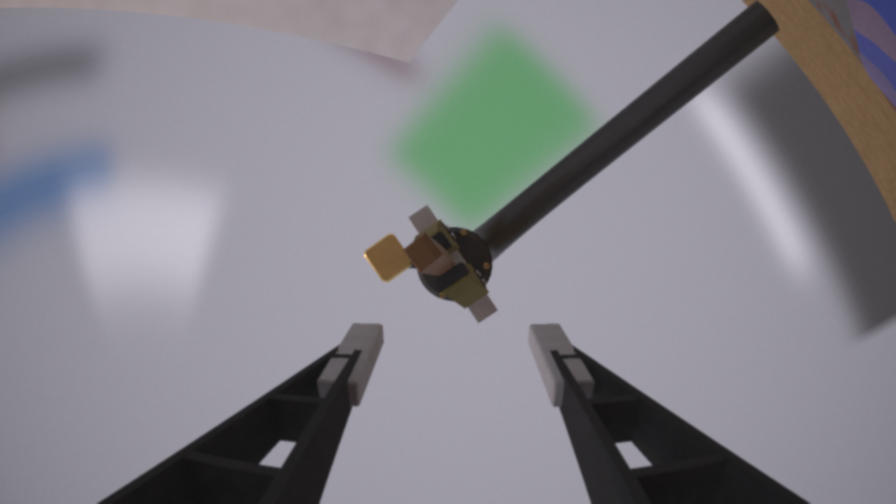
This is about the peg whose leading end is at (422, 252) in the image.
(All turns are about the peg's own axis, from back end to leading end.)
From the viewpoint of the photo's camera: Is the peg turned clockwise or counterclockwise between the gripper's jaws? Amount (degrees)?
Counterclockwise, 5°
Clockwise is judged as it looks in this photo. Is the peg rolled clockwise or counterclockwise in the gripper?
Counterclockwise
